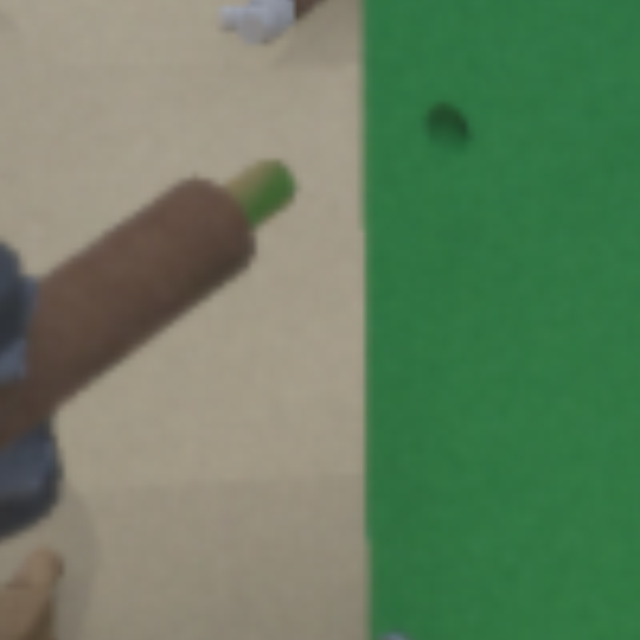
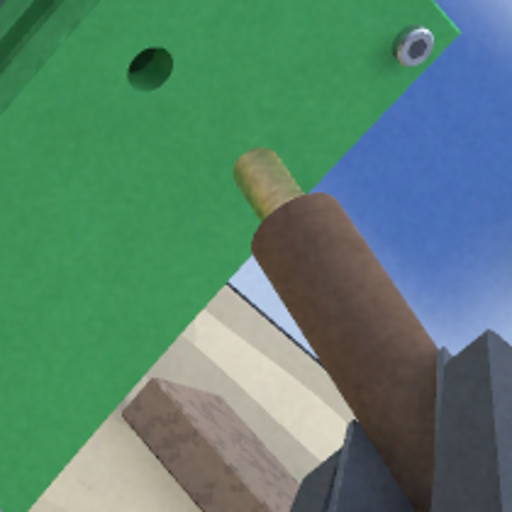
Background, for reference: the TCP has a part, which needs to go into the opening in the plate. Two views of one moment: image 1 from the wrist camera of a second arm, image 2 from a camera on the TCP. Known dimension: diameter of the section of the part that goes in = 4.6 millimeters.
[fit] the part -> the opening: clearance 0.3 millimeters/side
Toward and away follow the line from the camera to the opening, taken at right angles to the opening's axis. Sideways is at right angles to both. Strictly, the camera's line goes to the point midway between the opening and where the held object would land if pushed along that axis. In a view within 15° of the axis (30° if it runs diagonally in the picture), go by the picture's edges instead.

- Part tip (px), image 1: (277, 180)
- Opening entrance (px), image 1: (447, 130)
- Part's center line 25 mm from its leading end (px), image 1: (77, 322)
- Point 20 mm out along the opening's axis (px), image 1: (291, 189)
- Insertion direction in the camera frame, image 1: [0.62, -0.26, 0.74]
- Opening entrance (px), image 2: (150, 69)
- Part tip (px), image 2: (252, 163)
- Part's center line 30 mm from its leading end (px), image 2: (416, 413)
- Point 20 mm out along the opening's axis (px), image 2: (239, 166)
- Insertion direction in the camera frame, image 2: [-0.57, -0.65, 0.49]
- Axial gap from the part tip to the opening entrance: 21.4 mm
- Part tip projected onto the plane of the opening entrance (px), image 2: (155, 59)
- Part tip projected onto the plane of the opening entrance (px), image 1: (444, 117)
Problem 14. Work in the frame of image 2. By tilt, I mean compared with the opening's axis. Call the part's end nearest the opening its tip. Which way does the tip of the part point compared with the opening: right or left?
Right
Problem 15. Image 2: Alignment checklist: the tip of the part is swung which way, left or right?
right
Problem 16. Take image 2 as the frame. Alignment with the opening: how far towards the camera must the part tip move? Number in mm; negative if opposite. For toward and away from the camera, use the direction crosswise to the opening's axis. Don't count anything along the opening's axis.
-0.5
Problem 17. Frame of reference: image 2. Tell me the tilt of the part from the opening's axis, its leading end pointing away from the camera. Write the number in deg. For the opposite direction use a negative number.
-8
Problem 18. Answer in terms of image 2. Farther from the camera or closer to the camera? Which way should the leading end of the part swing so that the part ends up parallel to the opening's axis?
Farther
